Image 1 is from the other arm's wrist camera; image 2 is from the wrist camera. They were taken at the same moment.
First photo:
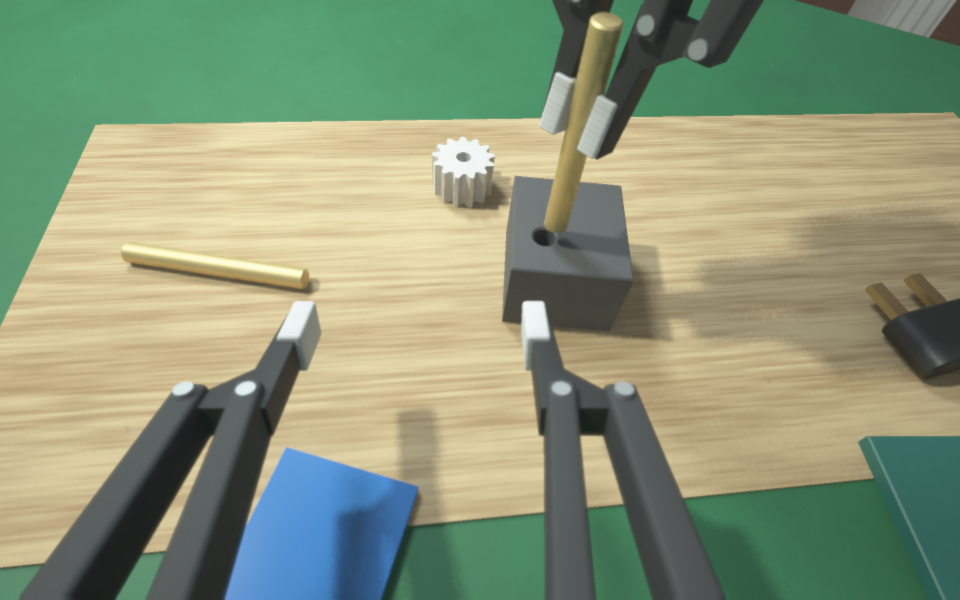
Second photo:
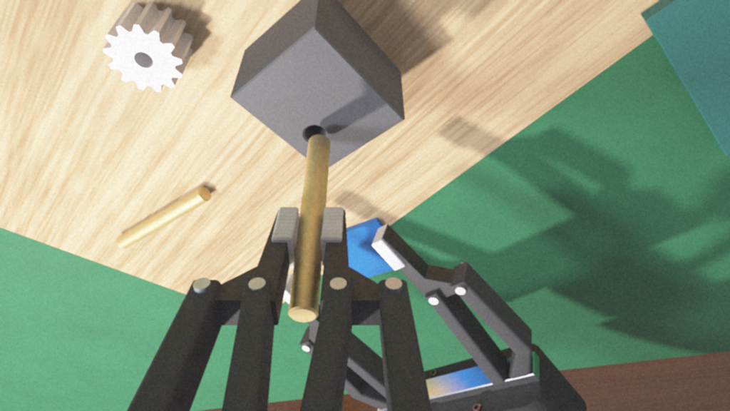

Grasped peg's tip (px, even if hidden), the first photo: (555, 225)
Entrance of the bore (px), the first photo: (544, 236)
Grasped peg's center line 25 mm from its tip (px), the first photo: (568, 174)
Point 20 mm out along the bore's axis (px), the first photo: (553, 198)
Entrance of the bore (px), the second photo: (315, 134)
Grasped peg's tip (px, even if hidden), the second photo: (319, 142)
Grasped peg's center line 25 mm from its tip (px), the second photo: (315, 186)
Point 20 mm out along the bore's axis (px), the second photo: (311, 168)
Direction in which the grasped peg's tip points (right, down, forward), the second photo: [0.00, -0.75, 0.67]
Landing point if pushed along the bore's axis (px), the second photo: (320, 131)
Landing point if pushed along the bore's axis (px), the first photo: (552, 237)
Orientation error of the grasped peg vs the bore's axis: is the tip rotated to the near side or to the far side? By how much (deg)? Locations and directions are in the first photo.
0 degrees
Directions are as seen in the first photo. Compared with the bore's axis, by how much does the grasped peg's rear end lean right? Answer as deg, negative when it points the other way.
0
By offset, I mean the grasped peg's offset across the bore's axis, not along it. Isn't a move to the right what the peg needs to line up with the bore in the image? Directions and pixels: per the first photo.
No
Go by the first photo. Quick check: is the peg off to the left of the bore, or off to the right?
It's off to the right.
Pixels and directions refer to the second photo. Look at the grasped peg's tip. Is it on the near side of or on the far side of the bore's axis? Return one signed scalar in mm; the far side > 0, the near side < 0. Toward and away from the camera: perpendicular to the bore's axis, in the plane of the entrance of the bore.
-2
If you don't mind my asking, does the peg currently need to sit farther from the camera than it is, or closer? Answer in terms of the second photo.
farther
